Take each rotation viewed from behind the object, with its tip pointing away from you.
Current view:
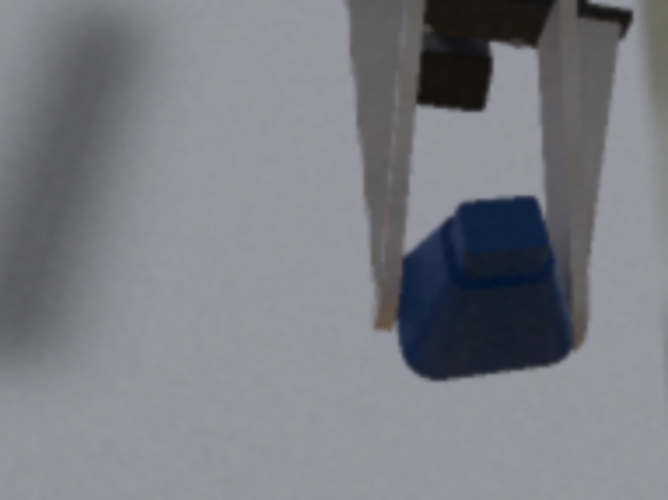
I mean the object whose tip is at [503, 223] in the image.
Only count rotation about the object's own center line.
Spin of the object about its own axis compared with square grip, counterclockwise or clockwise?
clockwise
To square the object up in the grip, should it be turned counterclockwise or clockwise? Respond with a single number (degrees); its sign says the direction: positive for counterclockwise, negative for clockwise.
+11.0
